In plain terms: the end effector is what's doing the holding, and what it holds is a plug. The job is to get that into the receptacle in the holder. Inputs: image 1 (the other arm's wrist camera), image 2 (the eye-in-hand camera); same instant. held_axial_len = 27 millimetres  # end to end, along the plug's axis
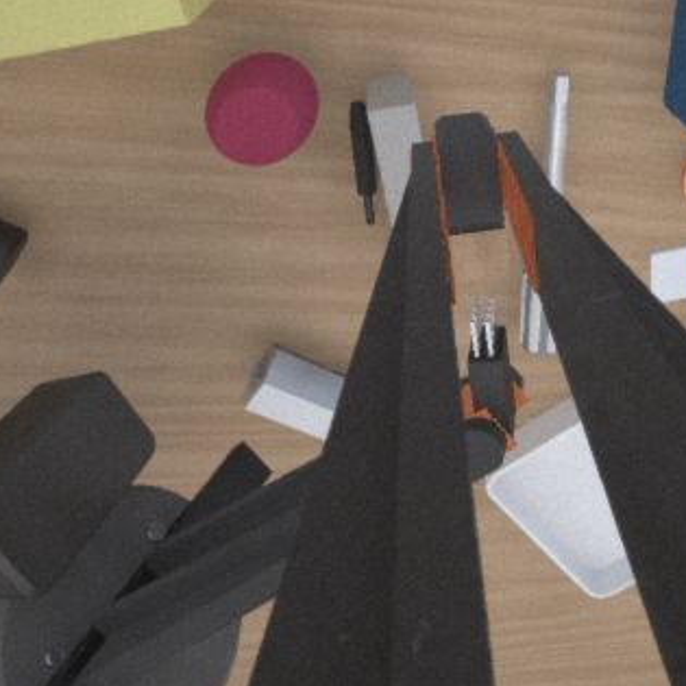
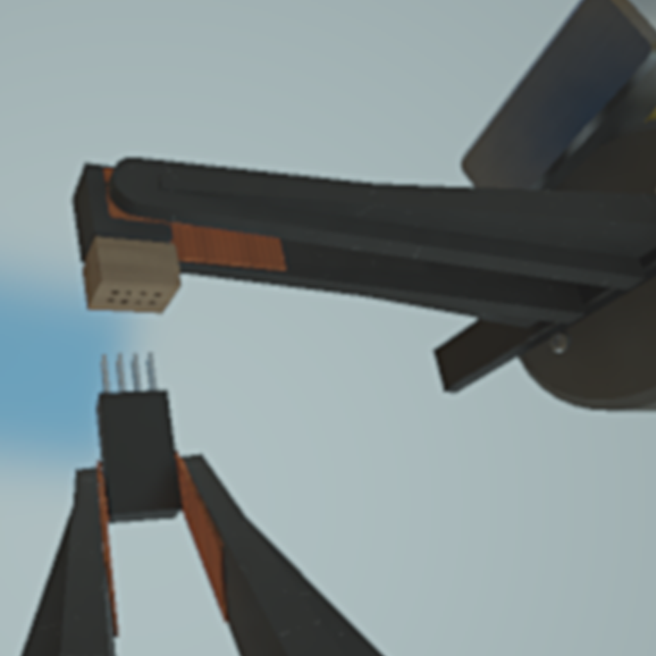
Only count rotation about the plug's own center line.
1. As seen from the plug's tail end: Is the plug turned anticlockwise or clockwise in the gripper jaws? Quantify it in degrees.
8° clockwise
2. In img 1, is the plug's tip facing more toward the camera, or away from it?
Toward
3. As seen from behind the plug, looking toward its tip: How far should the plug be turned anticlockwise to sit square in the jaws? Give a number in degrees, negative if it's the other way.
8
